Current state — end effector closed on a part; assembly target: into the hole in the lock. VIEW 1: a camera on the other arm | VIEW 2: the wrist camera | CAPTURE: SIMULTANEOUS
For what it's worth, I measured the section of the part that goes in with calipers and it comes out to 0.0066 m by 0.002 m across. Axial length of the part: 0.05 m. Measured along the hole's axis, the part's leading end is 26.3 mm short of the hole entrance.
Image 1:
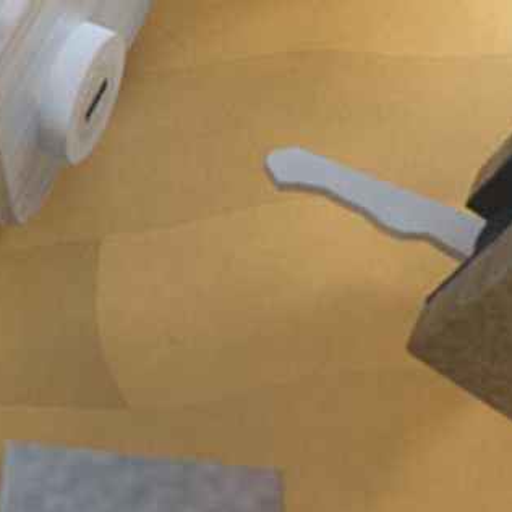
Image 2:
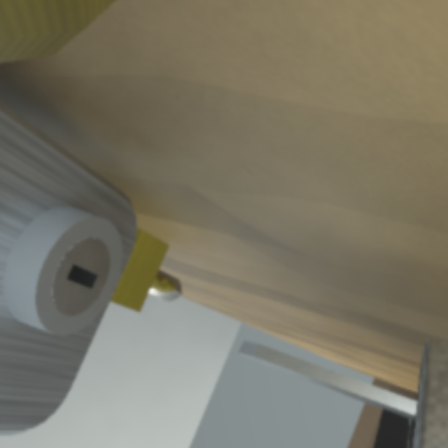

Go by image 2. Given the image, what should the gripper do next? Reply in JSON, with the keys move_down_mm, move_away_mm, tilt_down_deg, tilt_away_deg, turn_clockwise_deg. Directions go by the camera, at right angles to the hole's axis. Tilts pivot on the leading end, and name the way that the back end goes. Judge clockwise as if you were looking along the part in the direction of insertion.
{"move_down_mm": -1.8, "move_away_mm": 0.0, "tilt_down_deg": 0, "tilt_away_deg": 0, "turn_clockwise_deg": -7}
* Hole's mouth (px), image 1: [96, 100]
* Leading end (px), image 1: [267, 161]
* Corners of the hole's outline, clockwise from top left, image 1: [106, 76], [107, 86], [85, 124], [84, 114]
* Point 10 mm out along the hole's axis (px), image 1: [159, 125]
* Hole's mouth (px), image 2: [82, 276]
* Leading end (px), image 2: [242, 348]
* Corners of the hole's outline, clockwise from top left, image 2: [72, 263], [98, 275], [91, 289], [66, 279]
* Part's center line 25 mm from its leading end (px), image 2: [396, 404]
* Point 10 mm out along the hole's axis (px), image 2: [145, 300]
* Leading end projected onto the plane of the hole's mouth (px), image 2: [77, 287]
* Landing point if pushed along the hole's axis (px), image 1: [95, 92]
